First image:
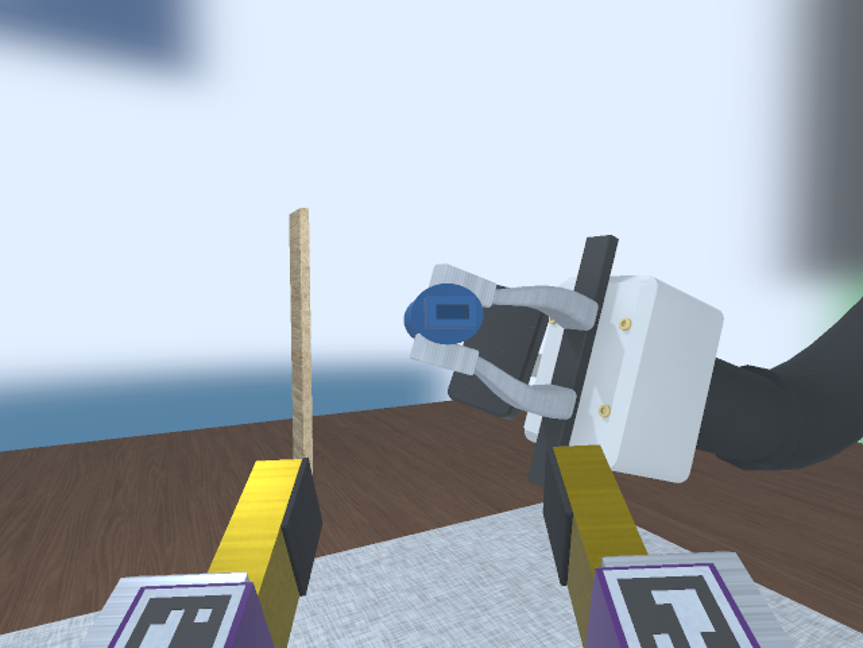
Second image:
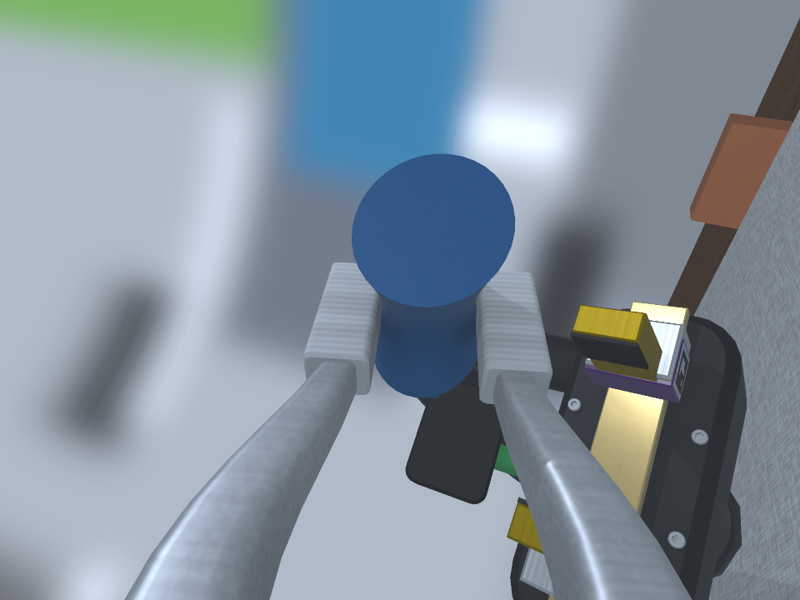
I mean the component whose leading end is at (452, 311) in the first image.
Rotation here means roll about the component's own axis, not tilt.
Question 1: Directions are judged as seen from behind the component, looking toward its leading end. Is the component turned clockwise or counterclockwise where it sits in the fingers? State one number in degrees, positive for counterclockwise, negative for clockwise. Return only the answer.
-16
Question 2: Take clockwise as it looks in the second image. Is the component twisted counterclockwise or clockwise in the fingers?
Clockwise
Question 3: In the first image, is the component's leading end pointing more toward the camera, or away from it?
Toward
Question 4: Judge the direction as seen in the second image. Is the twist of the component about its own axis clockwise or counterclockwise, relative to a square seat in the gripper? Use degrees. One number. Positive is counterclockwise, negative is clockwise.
-16
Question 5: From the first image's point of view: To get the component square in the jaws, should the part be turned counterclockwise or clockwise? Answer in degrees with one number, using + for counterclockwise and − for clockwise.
-16
